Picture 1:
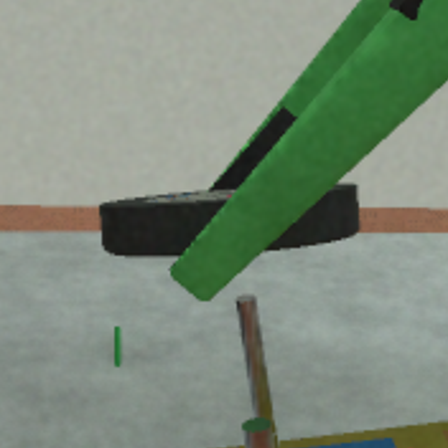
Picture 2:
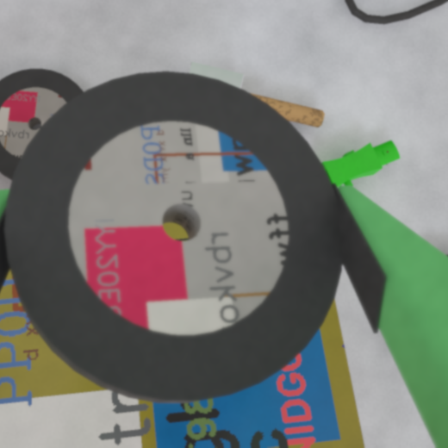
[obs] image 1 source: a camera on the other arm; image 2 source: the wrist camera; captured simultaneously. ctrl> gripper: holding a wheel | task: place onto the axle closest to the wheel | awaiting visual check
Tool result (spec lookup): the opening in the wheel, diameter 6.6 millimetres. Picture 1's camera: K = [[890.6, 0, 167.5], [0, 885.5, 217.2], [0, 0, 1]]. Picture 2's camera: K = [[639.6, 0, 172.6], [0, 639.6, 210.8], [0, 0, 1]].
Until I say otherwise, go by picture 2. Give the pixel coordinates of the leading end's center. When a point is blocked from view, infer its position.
[170, 239]

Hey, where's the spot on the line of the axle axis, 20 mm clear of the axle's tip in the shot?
[181, 236]

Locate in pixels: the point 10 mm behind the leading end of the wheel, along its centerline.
[181, 223]

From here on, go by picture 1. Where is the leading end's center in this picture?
[230, 240]

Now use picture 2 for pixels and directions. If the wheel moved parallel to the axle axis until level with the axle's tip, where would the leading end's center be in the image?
[170, 263]

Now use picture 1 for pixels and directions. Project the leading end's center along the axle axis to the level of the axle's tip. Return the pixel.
[239, 301]

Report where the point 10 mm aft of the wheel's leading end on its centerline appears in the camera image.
[227, 196]

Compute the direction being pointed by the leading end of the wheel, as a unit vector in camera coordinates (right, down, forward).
[0.08, 0.99, 0.07]

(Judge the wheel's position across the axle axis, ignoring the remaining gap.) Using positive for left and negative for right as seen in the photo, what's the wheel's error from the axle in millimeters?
+1 mm

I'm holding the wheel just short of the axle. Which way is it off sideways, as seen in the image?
Left.

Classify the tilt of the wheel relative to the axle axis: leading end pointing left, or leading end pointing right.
Left

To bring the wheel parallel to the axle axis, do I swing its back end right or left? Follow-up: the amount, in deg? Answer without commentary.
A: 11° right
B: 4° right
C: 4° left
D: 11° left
C

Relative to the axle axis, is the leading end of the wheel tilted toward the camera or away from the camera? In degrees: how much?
Toward, 10°

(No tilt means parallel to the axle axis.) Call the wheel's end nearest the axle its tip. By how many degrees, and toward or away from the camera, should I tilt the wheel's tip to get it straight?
10 degrees, away from the camera.

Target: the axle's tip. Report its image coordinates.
[245, 298]

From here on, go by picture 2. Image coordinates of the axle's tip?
[179, 269]

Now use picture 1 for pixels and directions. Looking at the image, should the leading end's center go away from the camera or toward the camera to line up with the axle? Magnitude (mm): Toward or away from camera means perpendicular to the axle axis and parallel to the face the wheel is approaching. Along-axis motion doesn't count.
Away, 2 mm

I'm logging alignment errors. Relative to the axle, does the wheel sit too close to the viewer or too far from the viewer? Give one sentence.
It sits too close to the viewer.
